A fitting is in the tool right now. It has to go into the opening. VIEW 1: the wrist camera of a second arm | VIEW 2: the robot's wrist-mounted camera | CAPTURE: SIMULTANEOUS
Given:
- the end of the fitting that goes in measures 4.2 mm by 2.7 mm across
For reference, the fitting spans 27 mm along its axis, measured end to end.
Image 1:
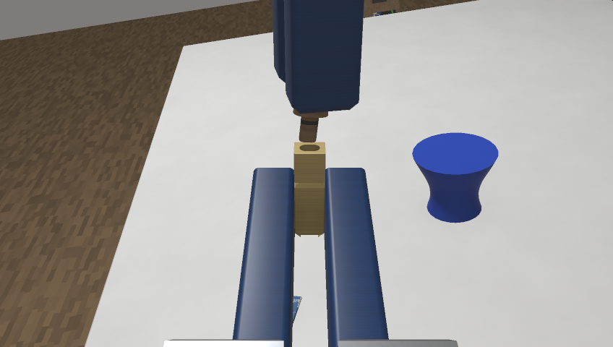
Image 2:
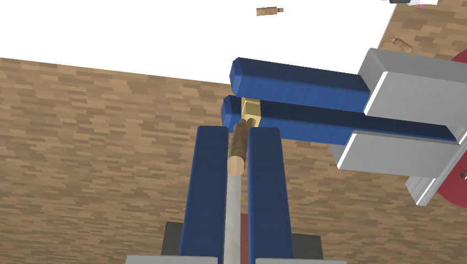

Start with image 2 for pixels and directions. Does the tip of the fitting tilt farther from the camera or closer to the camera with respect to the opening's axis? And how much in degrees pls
Farther, 7 degrees

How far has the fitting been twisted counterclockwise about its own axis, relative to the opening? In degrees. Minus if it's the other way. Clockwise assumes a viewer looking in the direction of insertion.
11

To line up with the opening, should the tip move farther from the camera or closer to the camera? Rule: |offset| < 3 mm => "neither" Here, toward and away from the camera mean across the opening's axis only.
neither
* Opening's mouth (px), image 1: [309, 147]
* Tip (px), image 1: [307, 140]
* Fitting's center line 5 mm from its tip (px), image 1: [309, 120]
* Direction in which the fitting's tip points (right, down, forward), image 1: [-0.11, 0.91, 0.41]
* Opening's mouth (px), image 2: [250, 123]
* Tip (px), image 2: [243, 123]
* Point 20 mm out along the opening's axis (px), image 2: [251, 159]
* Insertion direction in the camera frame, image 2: [0.02, -0.61, 0.79]
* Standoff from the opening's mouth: 0.4 mm
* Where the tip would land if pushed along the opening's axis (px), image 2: [243, 122]
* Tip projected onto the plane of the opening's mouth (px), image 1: [307, 142]
